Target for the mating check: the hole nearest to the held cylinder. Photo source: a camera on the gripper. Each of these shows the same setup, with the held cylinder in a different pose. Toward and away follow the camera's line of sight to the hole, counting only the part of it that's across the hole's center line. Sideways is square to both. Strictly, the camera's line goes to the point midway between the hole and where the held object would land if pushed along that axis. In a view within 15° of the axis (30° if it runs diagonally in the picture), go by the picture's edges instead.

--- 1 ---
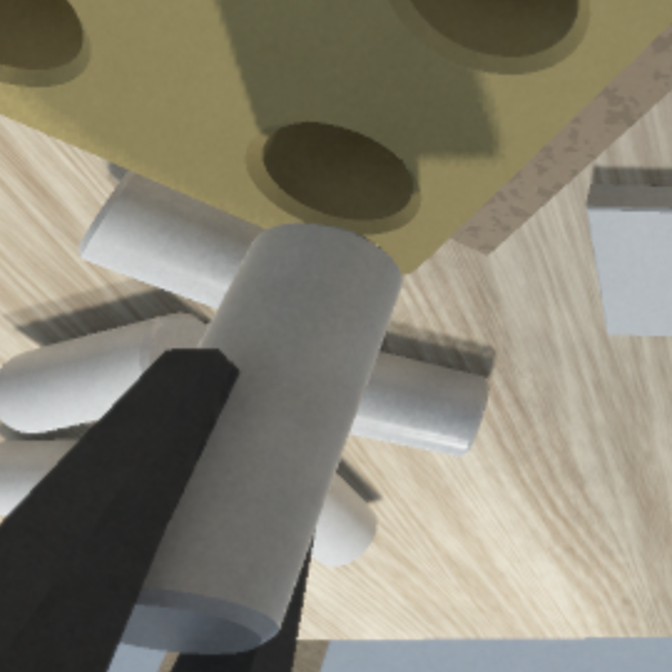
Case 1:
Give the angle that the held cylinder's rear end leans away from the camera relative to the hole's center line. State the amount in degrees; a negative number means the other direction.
1
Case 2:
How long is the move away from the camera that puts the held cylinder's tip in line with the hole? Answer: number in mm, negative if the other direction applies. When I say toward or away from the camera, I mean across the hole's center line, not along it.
-5.6
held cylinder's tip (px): (331, 261)

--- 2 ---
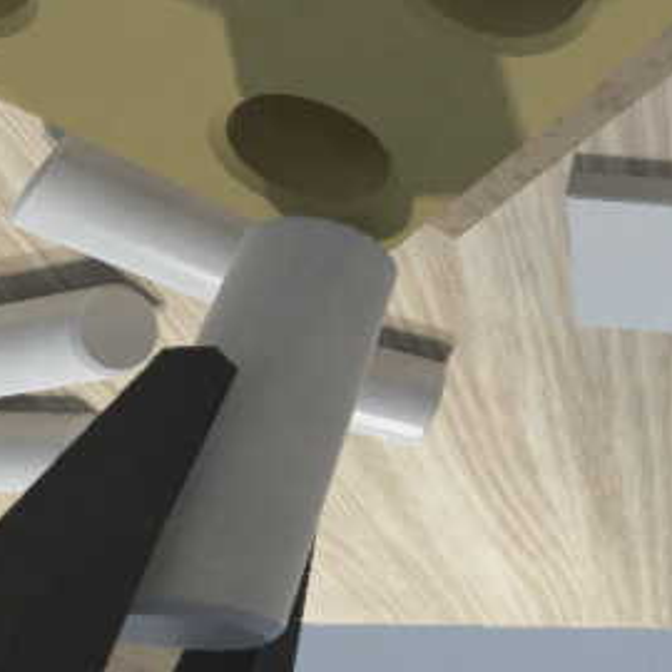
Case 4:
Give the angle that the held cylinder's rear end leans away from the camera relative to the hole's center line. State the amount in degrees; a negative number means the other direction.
3
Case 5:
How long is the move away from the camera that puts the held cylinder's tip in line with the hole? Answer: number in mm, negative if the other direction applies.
-11.4
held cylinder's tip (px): (325, 252)

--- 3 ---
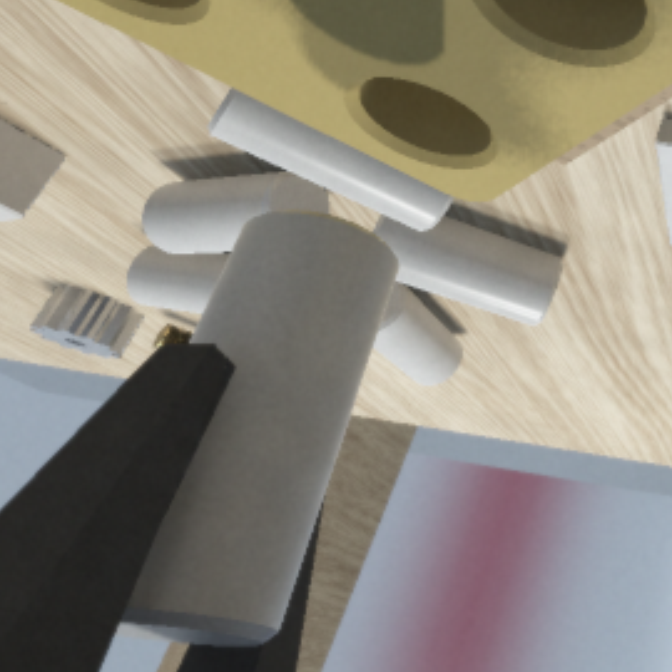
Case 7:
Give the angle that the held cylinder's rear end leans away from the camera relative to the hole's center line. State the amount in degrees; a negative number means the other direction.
-5
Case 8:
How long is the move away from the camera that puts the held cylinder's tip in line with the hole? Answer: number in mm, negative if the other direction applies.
2.0
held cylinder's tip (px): (325, 243)

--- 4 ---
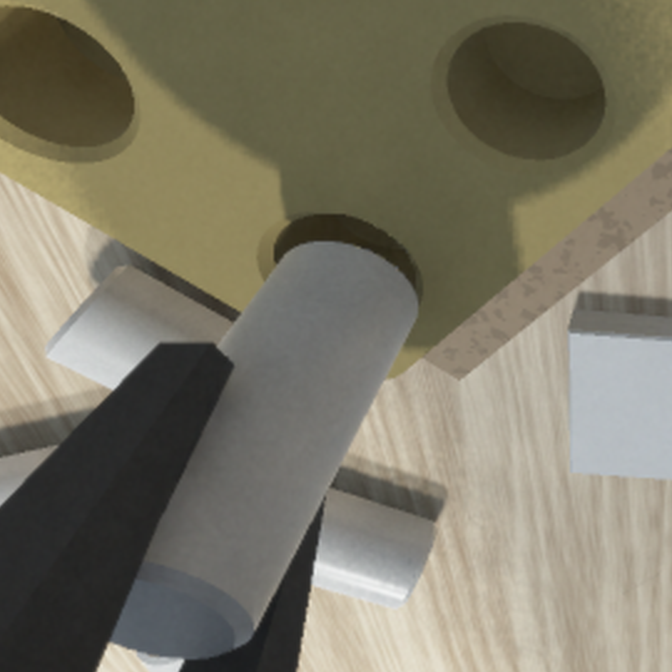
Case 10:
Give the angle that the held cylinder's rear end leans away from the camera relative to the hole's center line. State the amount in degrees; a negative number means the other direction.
5
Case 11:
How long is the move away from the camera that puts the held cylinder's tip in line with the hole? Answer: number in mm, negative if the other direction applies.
1.9
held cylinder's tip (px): (352, 287)

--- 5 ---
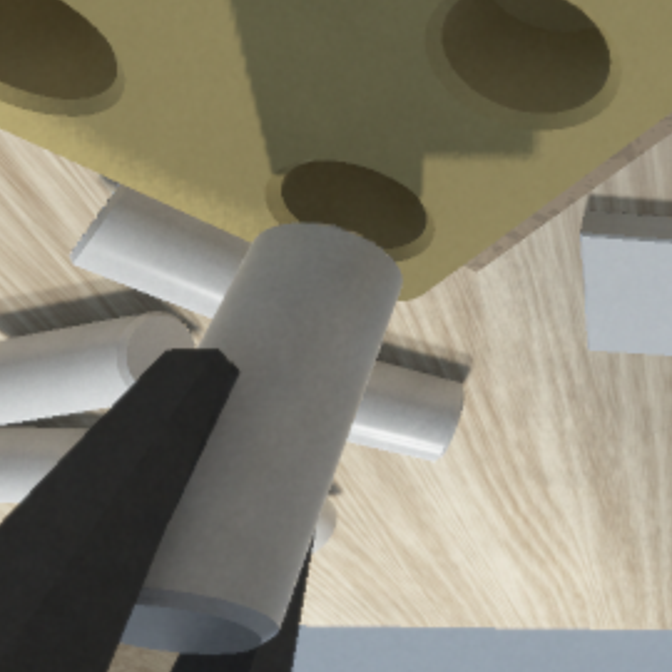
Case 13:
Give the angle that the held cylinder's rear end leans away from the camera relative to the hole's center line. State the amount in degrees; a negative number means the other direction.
0
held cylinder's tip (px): (331, 261)
